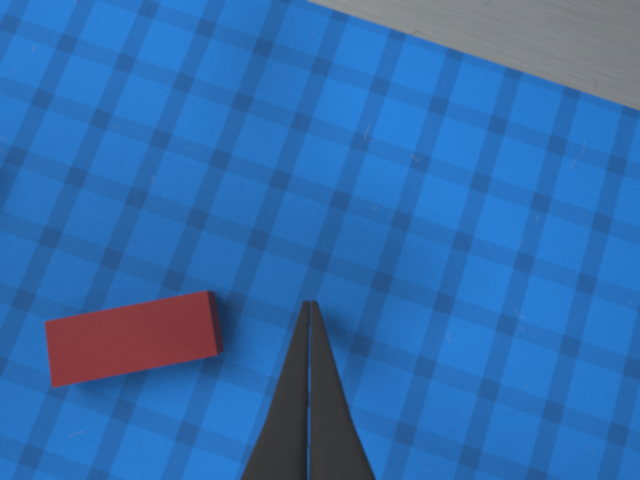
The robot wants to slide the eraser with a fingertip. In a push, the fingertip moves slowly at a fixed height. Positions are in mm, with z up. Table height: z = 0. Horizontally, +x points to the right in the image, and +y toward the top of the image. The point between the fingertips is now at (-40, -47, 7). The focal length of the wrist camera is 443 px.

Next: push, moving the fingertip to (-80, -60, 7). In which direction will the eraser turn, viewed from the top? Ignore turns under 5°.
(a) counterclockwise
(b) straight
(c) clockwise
c

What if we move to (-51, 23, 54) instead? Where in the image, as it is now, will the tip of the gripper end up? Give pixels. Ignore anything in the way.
(269, 34)

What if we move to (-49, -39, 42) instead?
(275, 281)
